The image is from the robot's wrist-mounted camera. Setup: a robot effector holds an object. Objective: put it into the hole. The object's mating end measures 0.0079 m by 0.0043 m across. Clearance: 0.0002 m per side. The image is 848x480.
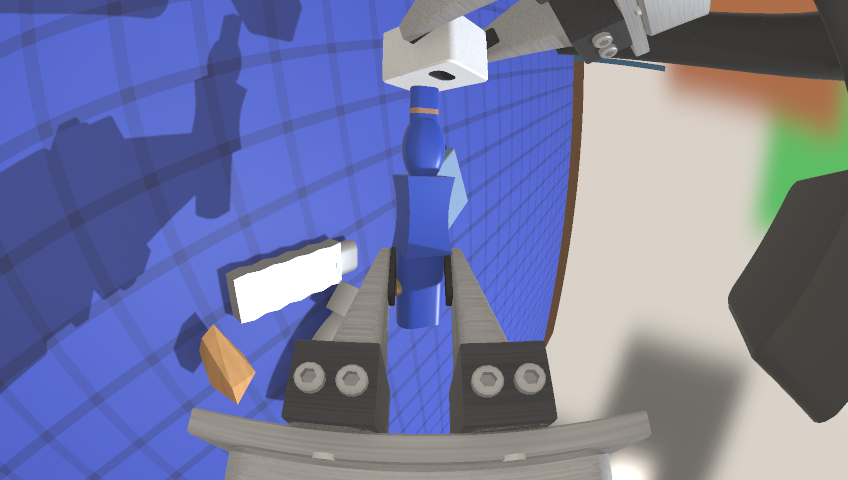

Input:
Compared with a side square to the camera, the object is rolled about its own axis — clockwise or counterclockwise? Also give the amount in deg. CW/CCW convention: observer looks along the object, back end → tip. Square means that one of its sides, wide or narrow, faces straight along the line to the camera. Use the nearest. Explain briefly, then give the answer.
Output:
Across its tip, its midline runs from (410, 86) to (437, 89)
Square to the camera, that would run from (409, 87) to (439, 88)
So it's rolled about 22° clockwise
=> Clockwise, 22°
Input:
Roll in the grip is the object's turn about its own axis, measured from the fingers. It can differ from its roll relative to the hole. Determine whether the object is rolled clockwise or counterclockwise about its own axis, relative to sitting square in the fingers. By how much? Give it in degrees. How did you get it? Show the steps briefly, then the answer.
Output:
Across its tip, its midline runs from (410, 86) to (437, 89)
Square in the fingers, that would run from (409, 87) to (439, 88)
So it's rolled about 22° clockwise
=> Clockwise, 22°
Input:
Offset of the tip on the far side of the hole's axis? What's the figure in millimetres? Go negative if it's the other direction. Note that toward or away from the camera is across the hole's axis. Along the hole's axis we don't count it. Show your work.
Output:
Tip at (424, 87), hole at (442, 75)
Gap along the axis ≈ 4.9 mm
Pushed straight in, it lands at (424, 70)
Its miss has a component of 4.9 px closer to the camera
Scale that way ≈ 1.24 px/mm
Offset = 4.9 / 1.24 = 4.0 mm
=> -4.0
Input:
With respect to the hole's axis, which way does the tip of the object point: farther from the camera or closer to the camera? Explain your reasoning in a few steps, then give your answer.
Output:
Tip at (424, 87)
50 mm back along its center line: (420, 269)
If it were straight, that would be at (424, 274)
The difference has a component of 3.9 px farther from the camera
At about 0.75 px/mm, that's 3.9 / 0.75 = 5.2 mm
Its back end leans asin(5.2 / 50) = 6° that way, so its tip points closer to the camera
=> Closer
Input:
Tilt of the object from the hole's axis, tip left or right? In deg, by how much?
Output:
Right, 1°
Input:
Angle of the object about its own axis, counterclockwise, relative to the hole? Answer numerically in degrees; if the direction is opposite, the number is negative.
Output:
28
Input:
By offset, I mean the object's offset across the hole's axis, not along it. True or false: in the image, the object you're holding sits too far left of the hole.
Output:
True
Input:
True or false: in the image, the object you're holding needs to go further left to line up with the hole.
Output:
False
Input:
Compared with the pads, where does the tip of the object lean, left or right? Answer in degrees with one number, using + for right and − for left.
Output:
1
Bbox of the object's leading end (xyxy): [410, 85, 438, 90]
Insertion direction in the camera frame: [0.00, -0.99, -0.12]
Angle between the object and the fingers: 56°
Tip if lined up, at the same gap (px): (442, 92)
